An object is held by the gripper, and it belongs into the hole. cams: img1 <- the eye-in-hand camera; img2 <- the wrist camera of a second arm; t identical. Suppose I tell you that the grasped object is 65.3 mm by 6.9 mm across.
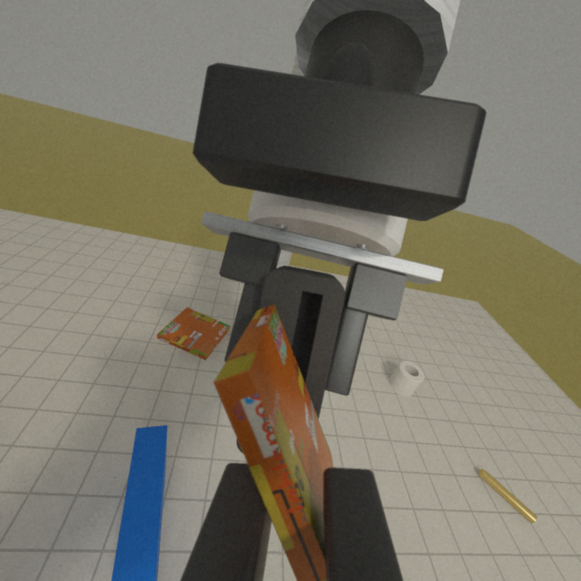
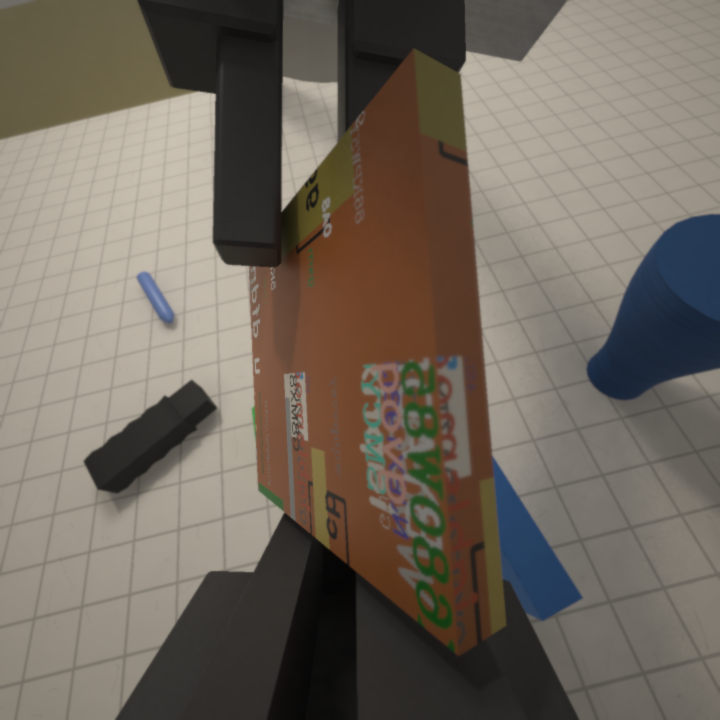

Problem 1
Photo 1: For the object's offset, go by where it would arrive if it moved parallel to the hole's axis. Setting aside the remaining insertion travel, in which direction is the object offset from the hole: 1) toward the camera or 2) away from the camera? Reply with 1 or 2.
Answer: 2
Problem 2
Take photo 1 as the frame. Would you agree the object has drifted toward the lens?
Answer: No
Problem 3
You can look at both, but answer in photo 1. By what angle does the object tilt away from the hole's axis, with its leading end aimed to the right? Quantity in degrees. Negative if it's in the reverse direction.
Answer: -3
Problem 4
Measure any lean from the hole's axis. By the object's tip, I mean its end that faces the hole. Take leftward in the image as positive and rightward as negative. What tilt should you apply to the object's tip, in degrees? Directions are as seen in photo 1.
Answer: -3°
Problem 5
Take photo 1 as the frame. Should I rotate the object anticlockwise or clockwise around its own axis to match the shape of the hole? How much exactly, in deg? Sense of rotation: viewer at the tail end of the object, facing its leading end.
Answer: clockwise, 31°
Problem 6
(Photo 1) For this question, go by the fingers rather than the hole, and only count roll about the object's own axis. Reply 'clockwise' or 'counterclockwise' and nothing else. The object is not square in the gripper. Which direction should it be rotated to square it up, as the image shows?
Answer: clockwise
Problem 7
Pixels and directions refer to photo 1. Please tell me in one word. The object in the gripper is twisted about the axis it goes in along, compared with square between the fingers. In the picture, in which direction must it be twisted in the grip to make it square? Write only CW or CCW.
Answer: CW
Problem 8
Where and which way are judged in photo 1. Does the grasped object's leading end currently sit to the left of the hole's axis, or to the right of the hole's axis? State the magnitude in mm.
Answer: 0.0 mm
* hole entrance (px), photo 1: (297, 372)
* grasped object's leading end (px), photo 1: (295, 383)
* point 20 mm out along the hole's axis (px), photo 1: (294, 396)
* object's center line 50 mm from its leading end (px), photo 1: (295, 487)
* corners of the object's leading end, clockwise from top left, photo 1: (257, 310), (274, 304), (331, 452), (315, 457)
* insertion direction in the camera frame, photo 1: [0.08, -0.12, 0.99]
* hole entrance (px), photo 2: (330, 565)
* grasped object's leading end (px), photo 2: (331, 531)
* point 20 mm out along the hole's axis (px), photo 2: (330, 443)
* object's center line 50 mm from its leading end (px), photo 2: (316, 251)
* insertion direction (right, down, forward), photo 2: [0.01, 1.00, -0.06]
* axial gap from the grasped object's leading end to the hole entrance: 4.3 mm
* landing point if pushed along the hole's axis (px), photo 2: (331, 556)
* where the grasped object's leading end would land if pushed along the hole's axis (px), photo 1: (296, 378)
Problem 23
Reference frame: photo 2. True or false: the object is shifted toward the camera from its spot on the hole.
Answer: False
